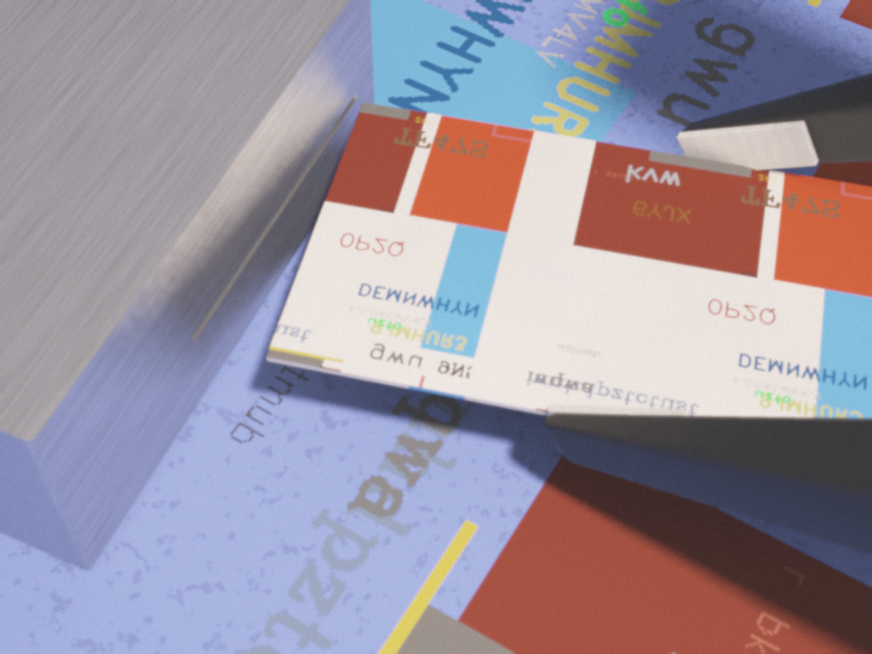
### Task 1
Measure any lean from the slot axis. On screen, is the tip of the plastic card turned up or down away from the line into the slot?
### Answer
down
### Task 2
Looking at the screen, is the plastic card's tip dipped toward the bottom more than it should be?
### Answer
Yes
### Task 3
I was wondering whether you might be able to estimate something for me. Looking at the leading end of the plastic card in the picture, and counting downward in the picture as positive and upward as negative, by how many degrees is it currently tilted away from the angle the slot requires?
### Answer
+9°
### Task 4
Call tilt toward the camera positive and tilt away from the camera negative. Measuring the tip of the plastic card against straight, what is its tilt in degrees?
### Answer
+6°
